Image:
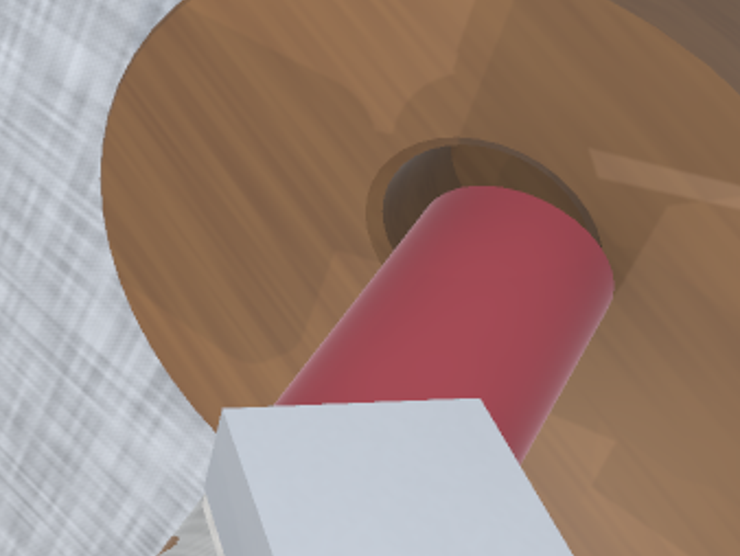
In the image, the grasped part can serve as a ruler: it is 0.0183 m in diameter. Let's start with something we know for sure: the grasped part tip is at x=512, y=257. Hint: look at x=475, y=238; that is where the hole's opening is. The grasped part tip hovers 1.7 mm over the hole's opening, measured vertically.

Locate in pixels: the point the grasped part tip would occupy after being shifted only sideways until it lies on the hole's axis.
x=469, y=244
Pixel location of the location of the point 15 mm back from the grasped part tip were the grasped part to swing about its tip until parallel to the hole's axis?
x=459, y=323
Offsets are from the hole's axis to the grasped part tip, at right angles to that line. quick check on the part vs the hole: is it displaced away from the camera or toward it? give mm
toward the camera, 1.6 mm
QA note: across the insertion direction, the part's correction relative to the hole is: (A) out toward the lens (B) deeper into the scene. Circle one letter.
B
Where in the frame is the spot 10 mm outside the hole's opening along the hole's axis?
x=440, y=277
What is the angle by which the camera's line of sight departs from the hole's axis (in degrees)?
32
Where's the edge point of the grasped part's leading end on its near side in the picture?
x=559, y=206
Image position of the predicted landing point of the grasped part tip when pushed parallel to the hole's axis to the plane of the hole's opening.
x=517, y=251
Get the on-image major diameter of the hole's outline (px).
219
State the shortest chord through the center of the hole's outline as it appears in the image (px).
162
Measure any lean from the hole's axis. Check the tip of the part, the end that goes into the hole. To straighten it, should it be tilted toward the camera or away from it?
Away from it
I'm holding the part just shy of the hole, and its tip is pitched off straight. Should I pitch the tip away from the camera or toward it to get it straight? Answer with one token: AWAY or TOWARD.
AWAY
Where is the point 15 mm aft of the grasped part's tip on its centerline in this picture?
x=453, y=345
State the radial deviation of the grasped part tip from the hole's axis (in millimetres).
4.1
